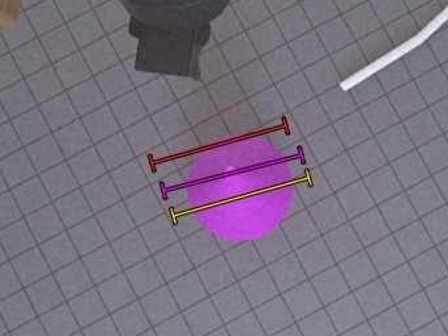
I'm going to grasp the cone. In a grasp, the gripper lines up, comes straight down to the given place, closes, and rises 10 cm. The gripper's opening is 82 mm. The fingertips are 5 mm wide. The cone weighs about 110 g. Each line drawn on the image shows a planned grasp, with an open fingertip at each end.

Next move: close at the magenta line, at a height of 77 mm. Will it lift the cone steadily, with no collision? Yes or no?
Yes
